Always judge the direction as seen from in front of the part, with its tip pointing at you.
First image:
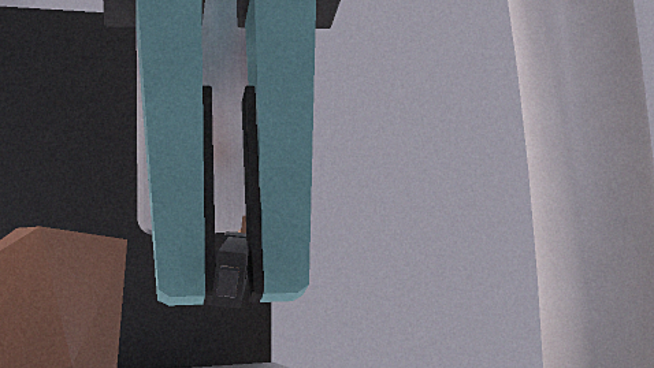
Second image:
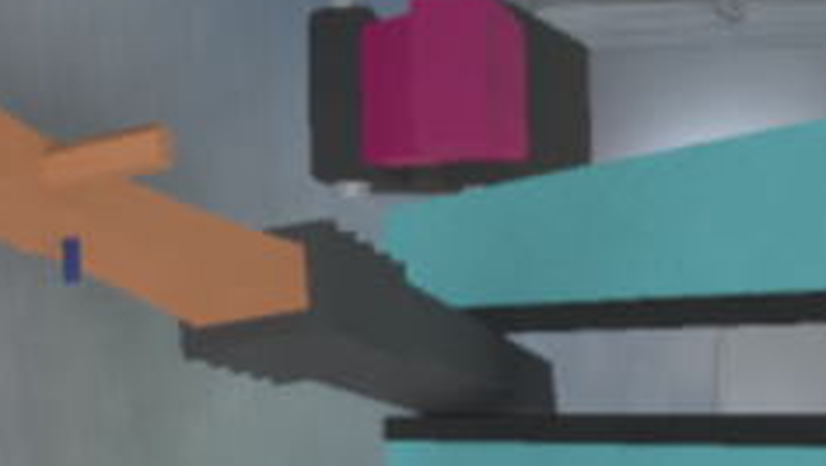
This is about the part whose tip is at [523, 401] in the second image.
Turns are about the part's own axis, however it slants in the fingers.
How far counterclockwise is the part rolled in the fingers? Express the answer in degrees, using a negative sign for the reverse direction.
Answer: -7
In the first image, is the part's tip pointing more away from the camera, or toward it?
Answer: toward
